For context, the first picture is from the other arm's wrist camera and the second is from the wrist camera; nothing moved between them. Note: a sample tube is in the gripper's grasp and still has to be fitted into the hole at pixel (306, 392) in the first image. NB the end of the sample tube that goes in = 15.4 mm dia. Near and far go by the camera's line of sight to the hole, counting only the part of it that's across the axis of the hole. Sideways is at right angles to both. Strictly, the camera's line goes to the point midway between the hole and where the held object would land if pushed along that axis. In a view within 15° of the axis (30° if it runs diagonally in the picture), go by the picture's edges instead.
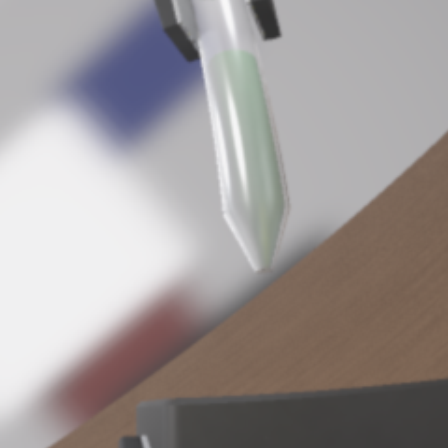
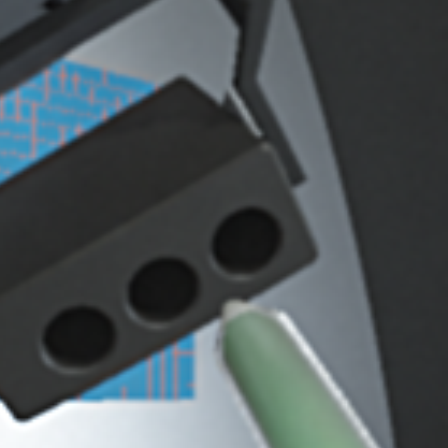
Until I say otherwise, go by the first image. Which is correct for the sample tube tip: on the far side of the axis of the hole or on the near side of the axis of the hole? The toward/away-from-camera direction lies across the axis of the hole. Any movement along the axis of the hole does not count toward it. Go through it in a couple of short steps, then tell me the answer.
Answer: The first image: leading end at (264, 271), hole at (306, 392)
The second image: leading end at (231, 309), hole at (163, 293)
Let g be the gap along the axis, d the offset away from the first image's camera, and s the offset to the right in the first image
s ≈ -7.4 mm
In the first image it looks 26.7 mm out along the axis: 1.0 g - 0.02 d = 26.7
In the second image it looks 9.4 mm out along the axis: 0.51 g + 0.78 d - 0.37 s = 9.4
Solving: g = 26.5 mm, d = -8.8 mm
Answer: Near side

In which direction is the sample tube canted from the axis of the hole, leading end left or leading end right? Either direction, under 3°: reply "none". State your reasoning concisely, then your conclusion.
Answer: Leading end at (264, 271)
50 mm back along its center line: (235, 81)
If it were straight, that would be at (234, 81)
The difference has a component of 1.4 px right
At about 3.83 px/mm, that's 1.4 / 3.83 = 0.4 mm
Its rear end leans asin(0.4 / 50) = 0° that way
Answer: none
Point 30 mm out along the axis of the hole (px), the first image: (295, 263)
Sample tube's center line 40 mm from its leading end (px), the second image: (304, 427)
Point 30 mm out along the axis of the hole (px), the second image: (199, 362)
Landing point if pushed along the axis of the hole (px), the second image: (195, 253)
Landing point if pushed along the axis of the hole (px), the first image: (272, 394)
